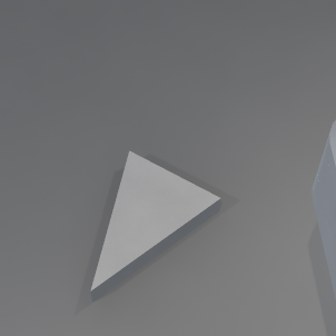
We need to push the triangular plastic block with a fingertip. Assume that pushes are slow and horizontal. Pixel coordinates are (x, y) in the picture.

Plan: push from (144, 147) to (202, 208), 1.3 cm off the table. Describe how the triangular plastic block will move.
It slides, and turns clockwise by about 15° (seen from above).
